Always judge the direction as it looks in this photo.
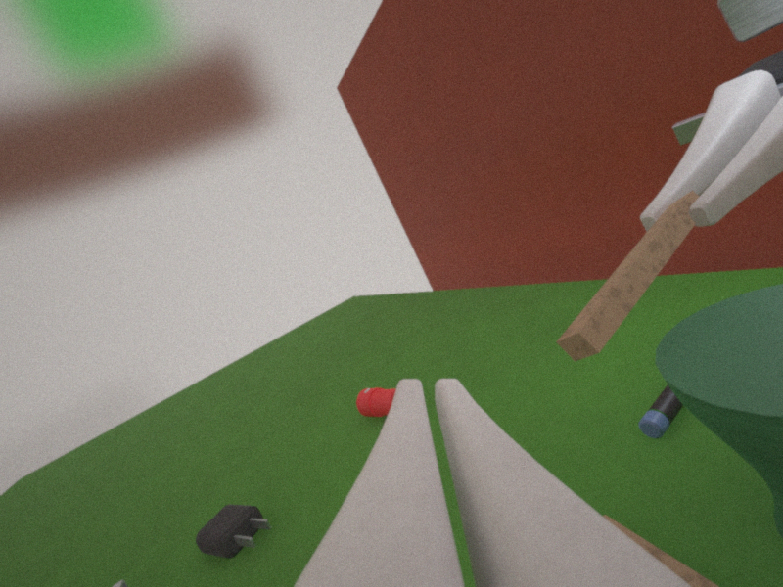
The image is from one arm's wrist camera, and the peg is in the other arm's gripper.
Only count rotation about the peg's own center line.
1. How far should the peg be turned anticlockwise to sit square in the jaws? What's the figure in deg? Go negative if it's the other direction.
-21.4

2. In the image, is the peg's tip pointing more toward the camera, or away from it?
Toward
